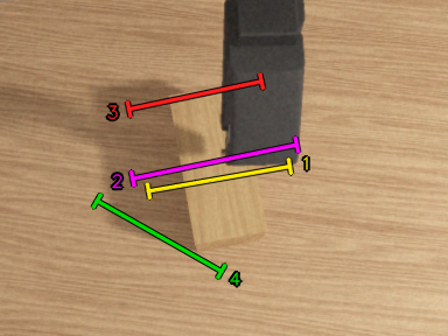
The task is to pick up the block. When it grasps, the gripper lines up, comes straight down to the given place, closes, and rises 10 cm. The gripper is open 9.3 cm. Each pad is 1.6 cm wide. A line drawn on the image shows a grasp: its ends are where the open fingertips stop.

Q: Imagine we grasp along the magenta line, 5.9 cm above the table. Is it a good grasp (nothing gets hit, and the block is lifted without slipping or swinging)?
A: No
